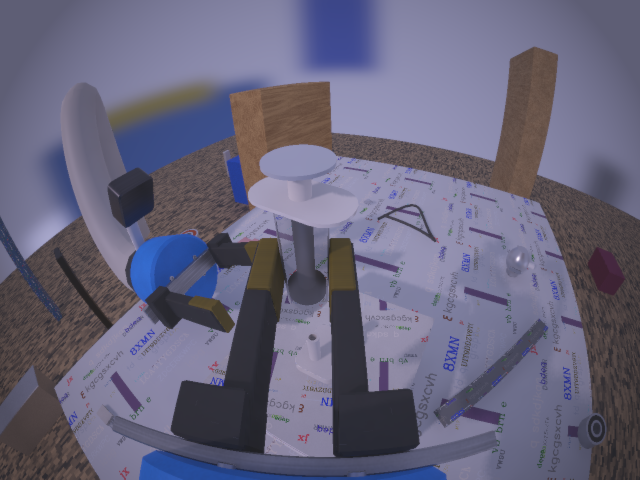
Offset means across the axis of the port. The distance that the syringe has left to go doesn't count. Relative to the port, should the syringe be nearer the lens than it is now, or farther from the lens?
Nearer
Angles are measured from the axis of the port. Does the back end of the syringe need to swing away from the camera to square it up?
Yes
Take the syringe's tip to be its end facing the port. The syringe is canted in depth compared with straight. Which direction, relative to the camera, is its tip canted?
Away from the camera
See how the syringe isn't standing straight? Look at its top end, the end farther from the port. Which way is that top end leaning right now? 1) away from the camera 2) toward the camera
2
